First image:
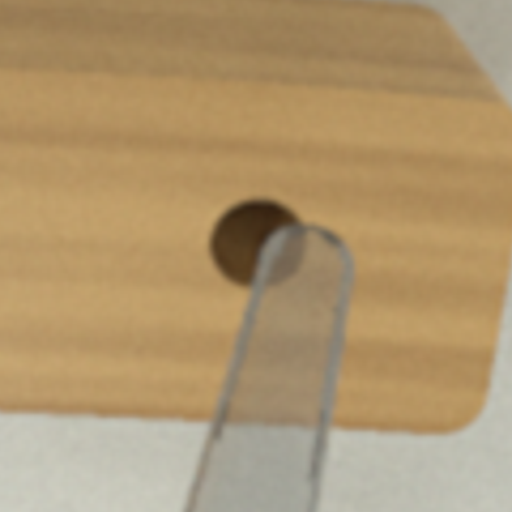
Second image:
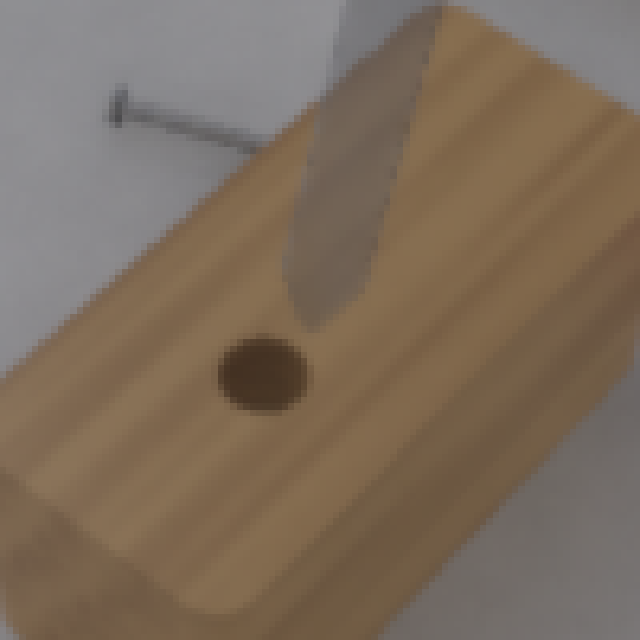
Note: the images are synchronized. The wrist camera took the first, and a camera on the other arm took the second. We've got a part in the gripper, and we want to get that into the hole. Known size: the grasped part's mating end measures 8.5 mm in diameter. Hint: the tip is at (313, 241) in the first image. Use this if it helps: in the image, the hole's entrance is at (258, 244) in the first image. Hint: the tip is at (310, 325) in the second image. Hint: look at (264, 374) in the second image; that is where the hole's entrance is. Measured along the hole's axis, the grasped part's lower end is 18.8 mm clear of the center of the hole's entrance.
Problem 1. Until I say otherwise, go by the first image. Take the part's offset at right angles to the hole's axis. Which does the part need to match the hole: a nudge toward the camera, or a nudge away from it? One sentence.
It needs a nudge away from the camera.

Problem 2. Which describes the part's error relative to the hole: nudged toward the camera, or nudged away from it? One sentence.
It's nudged toward the camera.
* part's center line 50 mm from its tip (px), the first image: (258, 482)
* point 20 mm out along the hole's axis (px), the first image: (279, 325)

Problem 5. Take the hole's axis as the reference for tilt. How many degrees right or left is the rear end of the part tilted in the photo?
10° left.
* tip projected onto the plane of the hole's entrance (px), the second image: (307, 429)
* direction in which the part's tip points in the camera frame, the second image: [-0.20, 0.63, 0.75]

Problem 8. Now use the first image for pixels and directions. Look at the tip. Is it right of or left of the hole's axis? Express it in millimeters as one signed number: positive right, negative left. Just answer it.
5

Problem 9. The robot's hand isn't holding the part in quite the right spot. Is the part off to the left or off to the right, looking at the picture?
It's off to the right.

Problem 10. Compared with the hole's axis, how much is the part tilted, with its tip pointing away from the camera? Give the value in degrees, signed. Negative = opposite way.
6
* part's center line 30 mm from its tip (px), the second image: (369, 99)
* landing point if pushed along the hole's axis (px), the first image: (289, 172)
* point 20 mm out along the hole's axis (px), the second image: (264, 261)

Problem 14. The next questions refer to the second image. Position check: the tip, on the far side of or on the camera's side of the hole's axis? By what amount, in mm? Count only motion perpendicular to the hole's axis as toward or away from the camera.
camera's side, 7 mm
